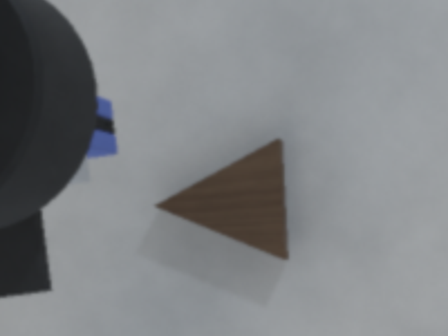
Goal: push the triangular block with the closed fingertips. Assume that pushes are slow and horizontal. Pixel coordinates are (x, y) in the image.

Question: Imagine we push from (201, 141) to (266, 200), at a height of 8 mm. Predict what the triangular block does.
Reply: It slides, and turns clockwise by about 20° (seen from above).
